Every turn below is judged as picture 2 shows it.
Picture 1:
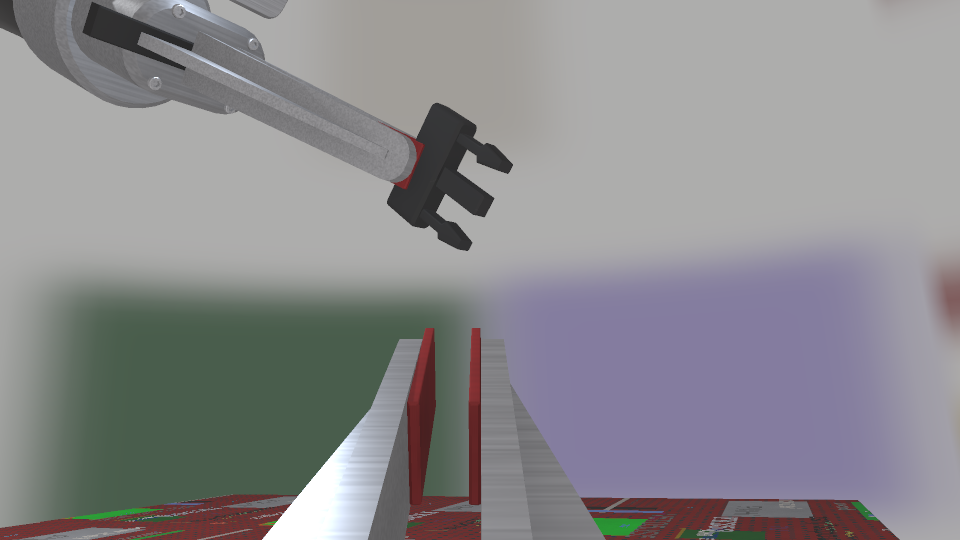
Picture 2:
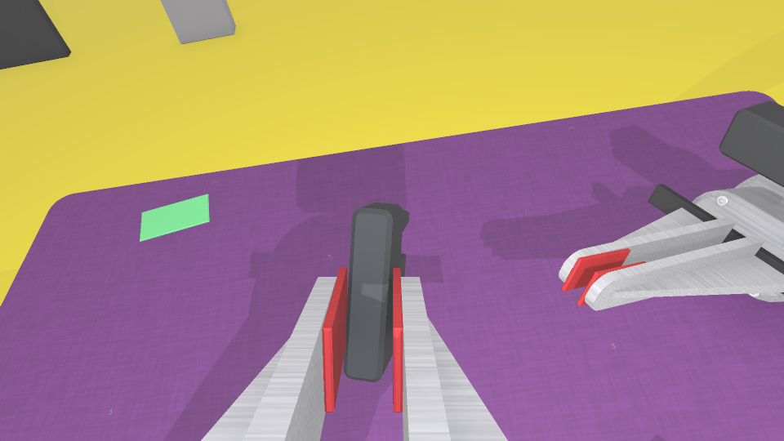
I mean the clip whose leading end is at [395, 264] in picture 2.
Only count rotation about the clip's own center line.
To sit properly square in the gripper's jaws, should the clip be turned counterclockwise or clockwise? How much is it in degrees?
Counterclockwise, 4°

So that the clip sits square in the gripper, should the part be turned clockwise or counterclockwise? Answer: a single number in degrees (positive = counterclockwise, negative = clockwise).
4
